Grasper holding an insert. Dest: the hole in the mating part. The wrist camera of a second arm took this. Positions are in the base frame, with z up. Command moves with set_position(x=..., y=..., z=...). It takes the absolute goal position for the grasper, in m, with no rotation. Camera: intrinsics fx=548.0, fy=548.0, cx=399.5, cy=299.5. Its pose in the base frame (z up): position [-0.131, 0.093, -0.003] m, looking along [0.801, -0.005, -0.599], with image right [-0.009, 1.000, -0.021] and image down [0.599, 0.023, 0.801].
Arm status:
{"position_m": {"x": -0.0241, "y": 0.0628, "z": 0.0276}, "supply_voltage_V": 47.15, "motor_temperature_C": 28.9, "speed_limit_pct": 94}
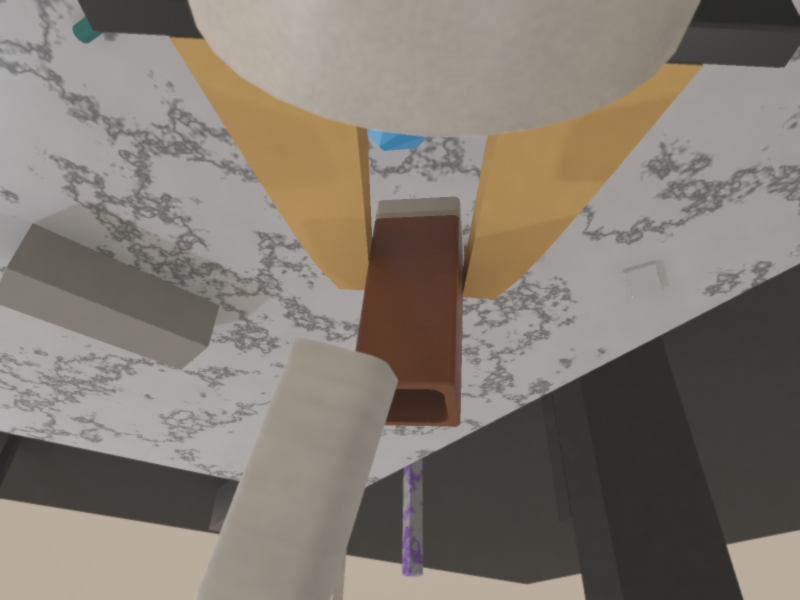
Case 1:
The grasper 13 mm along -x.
set_position(x=-0.0371, y=0.0628, z=0.0276)

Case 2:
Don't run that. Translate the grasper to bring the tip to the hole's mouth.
set_position(x=0.0024, y=0.0736, z=0.0232)
